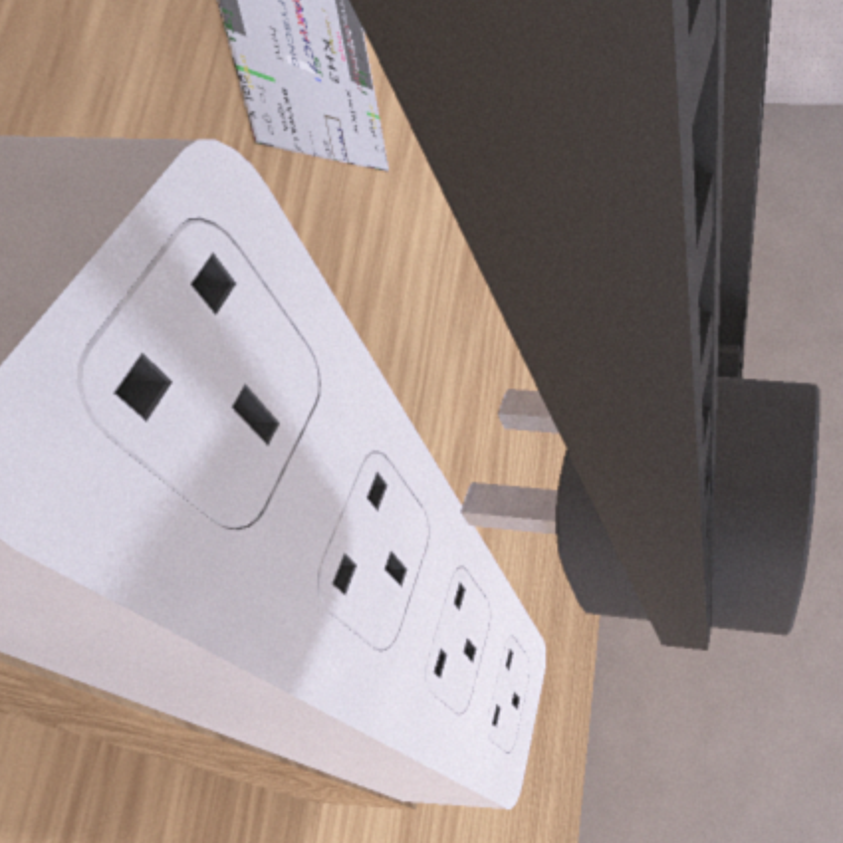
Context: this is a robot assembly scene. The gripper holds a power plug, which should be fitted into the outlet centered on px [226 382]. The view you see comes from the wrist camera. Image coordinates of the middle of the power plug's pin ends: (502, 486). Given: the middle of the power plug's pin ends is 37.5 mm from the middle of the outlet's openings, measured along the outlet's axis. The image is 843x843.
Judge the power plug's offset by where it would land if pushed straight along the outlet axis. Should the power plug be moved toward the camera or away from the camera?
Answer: toward the camera

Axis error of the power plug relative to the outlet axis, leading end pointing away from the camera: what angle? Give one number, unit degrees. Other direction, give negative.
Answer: 3

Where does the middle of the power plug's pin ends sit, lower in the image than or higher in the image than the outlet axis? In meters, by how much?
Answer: Lower, 0.0158 m

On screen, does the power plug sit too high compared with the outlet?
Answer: No

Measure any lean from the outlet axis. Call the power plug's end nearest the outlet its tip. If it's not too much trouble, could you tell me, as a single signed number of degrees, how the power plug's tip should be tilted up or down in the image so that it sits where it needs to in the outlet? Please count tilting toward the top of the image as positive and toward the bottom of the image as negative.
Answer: -2°

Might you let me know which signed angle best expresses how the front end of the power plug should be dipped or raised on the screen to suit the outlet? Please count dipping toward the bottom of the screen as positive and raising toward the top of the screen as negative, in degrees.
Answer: +2°

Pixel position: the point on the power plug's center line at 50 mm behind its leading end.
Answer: (761, 510)

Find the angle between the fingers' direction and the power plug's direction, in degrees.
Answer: 90°

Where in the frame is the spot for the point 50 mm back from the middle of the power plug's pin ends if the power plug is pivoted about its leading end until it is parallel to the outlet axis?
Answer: (762, 498)

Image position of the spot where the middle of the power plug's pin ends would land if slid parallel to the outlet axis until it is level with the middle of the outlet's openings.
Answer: (315, 477)
